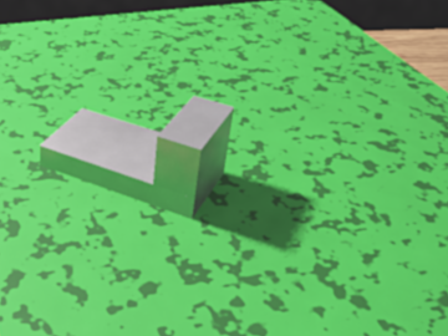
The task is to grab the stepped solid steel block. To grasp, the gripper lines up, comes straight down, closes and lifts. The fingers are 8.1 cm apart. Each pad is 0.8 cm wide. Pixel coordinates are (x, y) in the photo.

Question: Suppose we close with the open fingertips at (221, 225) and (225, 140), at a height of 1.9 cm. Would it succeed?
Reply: No.
